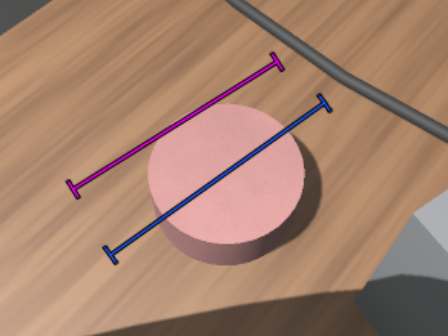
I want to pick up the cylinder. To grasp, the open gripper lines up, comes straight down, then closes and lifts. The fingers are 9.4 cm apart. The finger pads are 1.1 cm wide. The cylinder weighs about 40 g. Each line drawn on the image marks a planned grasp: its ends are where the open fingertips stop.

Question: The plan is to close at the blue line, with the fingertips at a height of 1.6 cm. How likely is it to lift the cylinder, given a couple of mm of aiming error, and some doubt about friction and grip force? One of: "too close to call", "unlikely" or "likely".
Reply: likely
